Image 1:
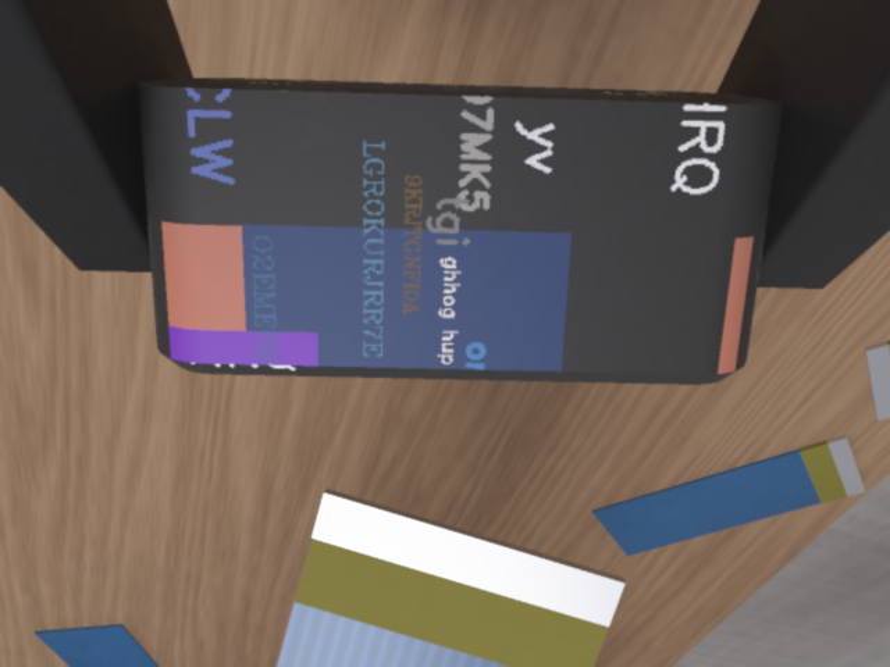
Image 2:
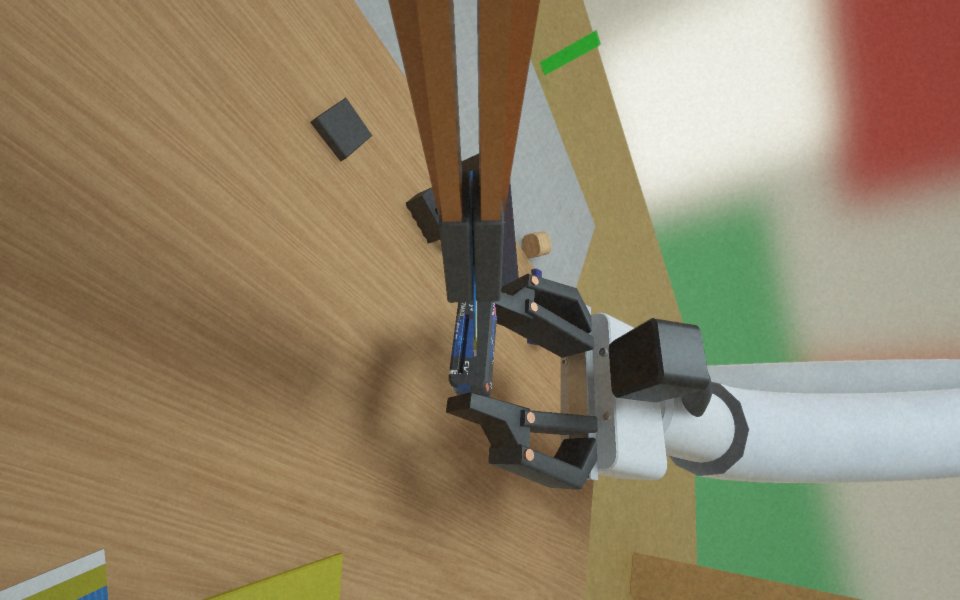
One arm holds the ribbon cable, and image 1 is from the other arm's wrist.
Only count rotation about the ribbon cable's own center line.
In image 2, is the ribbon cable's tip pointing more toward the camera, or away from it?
Away
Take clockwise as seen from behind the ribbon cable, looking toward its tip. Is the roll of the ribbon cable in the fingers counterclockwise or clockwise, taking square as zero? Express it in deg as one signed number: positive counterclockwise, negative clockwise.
-1
